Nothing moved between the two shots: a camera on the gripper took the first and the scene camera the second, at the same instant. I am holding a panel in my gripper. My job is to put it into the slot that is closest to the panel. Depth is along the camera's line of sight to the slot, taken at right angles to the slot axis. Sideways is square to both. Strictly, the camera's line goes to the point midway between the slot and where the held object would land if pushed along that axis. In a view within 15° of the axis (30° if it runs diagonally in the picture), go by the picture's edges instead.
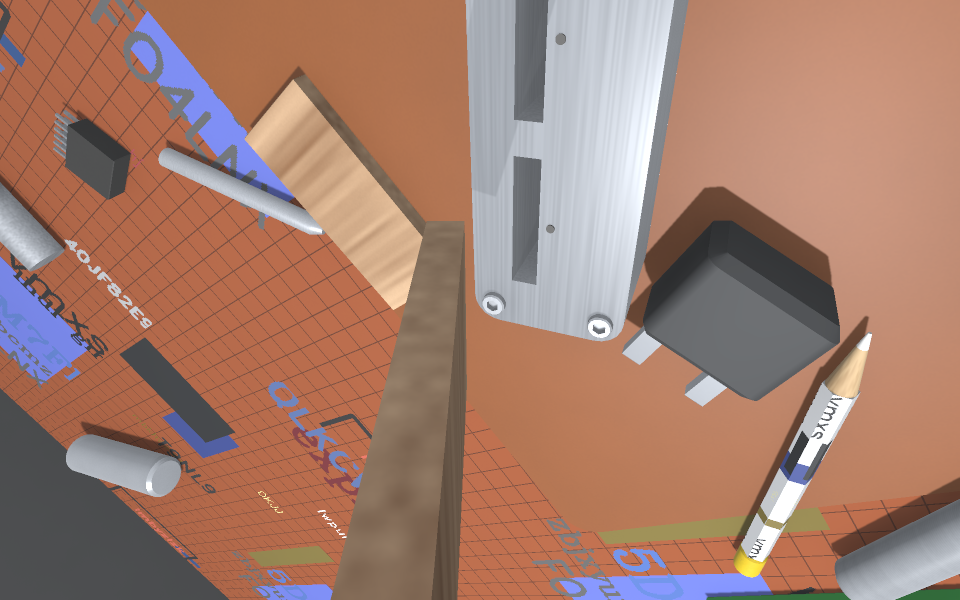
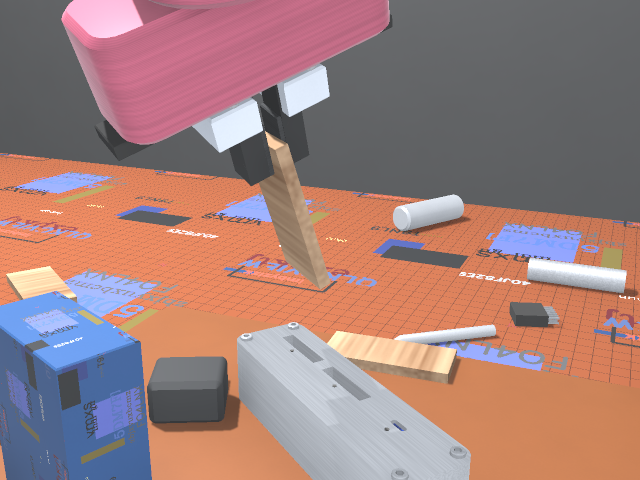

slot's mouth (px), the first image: x=525, y=224
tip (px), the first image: x=448, y=309
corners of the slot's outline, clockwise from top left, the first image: x=513, y=155, x=541, y=159, x=536, y=285, x=512, y=280
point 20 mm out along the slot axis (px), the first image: x=495, y=267
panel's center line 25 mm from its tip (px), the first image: x=438, y=399
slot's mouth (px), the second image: x=302, y=348
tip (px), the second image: x=307, y=272
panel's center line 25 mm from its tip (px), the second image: x=294, y=230
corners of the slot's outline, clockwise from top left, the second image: x=282, y=337, x=292, y=334, x=324, y=359, x=313, y=362
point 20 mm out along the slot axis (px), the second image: x=302, y=311
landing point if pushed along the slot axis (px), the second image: x=307, y=352
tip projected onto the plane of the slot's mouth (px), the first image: x=525, y=204

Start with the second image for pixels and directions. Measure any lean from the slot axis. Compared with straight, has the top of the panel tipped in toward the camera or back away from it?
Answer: It has tipped 18 degrees in toward the camera.

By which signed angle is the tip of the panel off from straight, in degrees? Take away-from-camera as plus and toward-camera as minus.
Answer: +18°

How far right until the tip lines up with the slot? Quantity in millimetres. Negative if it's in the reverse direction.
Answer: -3

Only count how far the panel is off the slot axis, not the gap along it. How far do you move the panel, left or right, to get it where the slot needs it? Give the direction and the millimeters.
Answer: 3 mm left

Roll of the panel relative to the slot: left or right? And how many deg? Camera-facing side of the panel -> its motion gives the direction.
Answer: 0°

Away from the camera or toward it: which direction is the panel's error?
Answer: Toward the camera.

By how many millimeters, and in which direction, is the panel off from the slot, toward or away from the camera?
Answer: 4 mm toward the camera
